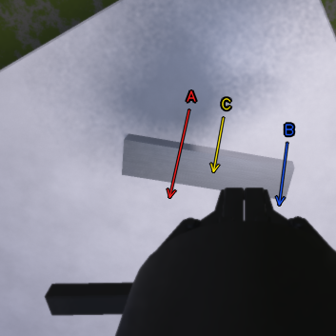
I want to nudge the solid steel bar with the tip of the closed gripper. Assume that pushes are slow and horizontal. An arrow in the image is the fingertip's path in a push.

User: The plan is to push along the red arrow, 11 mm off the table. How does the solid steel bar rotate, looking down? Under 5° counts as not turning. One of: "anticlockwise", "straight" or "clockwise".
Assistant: anticlockwise
